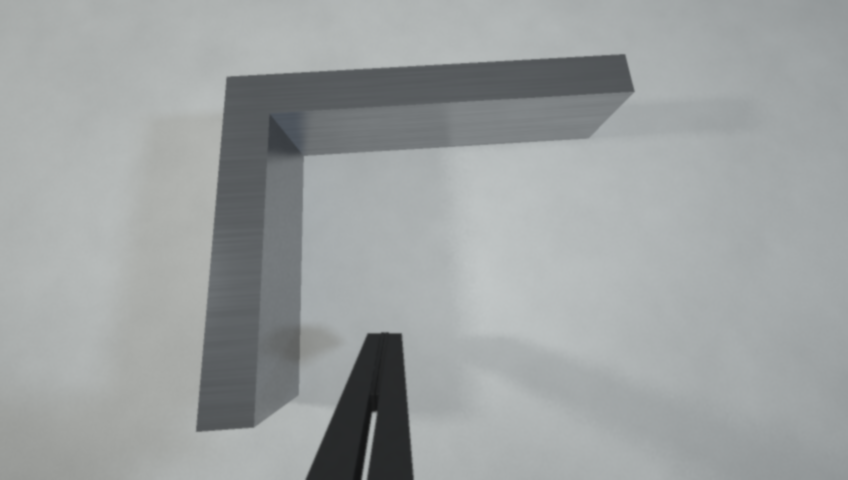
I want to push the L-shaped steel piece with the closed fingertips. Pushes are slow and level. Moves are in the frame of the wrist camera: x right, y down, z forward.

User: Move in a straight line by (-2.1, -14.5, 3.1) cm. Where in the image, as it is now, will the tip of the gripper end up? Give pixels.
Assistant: (351, 30)

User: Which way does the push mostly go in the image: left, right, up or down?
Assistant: up

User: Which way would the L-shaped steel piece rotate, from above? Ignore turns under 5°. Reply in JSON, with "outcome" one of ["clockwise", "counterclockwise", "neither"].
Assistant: {"outcome": "neither"}
